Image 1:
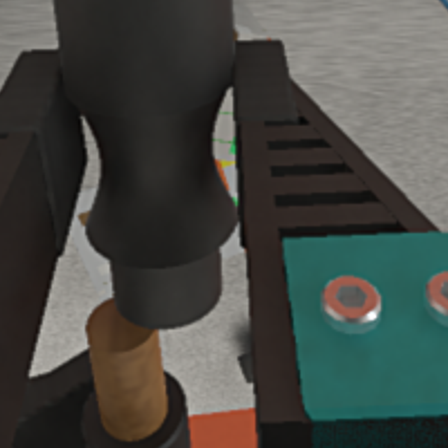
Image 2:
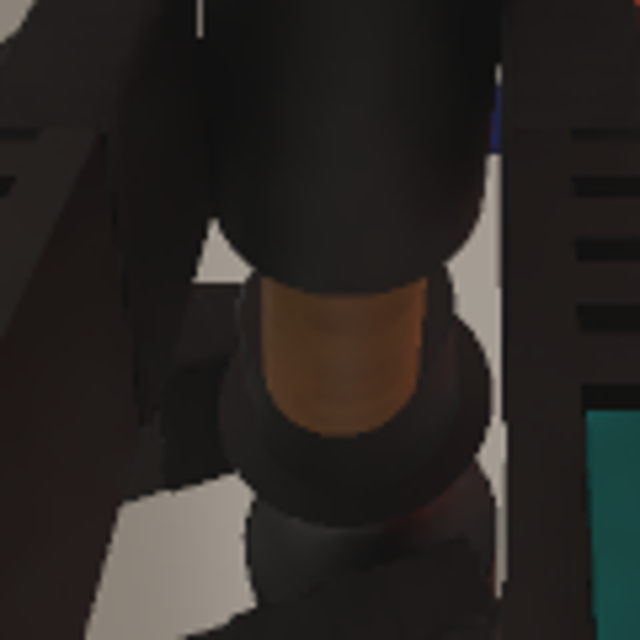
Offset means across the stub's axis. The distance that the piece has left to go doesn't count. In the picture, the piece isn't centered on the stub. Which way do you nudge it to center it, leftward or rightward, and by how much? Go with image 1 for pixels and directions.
Leftward, 8.0 mm

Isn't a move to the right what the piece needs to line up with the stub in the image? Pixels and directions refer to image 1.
No

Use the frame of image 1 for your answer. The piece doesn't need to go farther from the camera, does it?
No, it doesn't.

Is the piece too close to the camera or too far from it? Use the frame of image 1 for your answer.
Too far

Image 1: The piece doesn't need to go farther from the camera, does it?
No, it doesn't.

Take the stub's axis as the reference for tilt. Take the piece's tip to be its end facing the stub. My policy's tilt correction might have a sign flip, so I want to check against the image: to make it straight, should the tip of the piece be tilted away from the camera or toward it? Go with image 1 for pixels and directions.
The tip should be tilted away from the camera.

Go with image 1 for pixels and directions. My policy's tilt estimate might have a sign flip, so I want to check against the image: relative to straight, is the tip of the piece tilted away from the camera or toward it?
The tip is tilted toward the camera.

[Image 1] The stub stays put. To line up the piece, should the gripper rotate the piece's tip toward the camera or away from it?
Rotate the tip 5.3° away from the camera.
